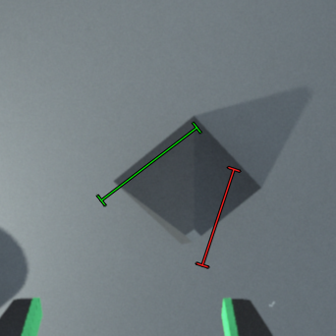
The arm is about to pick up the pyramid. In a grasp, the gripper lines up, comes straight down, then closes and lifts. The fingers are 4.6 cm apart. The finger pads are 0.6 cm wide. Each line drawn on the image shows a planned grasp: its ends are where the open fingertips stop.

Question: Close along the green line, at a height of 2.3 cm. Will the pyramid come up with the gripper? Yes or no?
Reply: No
